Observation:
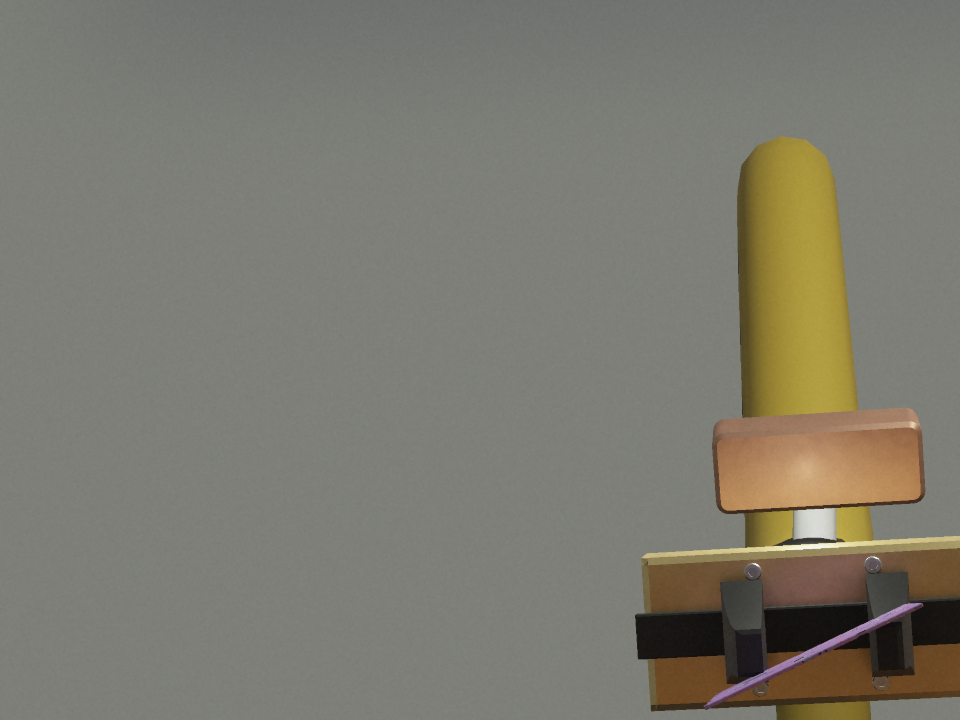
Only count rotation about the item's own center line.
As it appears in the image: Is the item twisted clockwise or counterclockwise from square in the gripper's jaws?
counterclockwise
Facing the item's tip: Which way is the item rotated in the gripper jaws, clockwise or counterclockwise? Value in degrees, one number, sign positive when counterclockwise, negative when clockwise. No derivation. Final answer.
22
